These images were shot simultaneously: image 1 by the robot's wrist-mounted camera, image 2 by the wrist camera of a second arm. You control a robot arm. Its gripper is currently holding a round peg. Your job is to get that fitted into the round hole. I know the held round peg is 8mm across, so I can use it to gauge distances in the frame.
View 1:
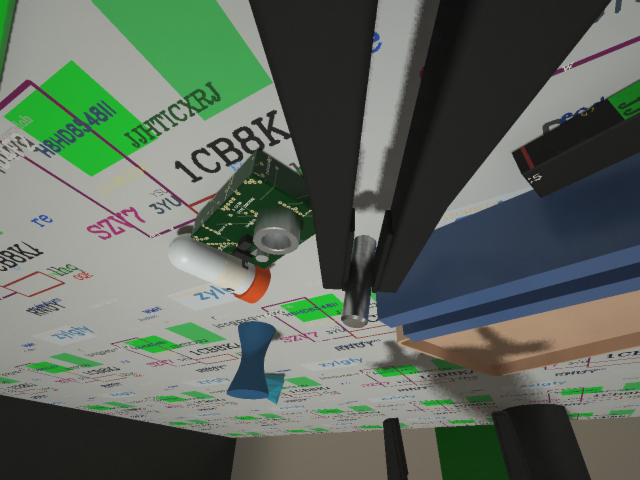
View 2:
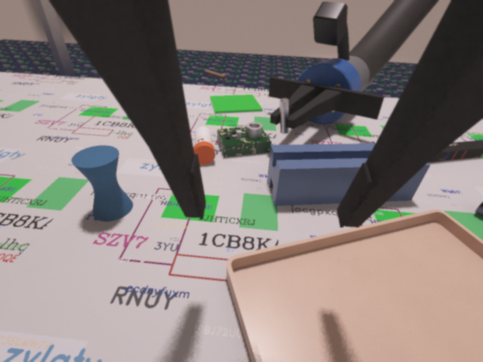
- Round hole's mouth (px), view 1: (276, 242)
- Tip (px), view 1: (365, 240)
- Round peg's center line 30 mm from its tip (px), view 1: (354, 319)
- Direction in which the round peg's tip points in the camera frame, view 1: [0.18, -0.78, 0.60]
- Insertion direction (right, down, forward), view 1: [0.02, -0.80, 0.60]
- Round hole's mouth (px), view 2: (254, 125)
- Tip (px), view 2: (284, 132)
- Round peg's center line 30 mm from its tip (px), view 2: (284, 100)
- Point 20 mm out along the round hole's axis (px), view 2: (255, 105)
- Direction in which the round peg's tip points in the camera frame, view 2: [0.09, 0.86, 0.51]
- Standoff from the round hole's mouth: 0.7 mm
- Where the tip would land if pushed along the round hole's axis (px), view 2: (284, 133)
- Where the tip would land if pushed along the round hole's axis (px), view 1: (365, 239)
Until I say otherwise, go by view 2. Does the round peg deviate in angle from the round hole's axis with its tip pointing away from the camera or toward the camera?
Toward
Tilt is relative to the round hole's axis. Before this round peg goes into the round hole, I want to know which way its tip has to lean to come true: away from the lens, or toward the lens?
Away from the lens
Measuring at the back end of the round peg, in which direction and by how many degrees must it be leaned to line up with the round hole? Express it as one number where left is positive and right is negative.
-8°
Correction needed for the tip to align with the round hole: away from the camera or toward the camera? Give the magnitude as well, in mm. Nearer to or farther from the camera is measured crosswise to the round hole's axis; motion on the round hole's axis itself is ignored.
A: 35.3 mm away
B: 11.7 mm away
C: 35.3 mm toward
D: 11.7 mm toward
B
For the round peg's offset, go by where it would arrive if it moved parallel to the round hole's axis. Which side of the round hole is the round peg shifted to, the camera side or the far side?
The camera side, 11.7 mm.
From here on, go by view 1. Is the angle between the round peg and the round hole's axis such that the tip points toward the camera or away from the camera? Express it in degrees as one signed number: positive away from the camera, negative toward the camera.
1
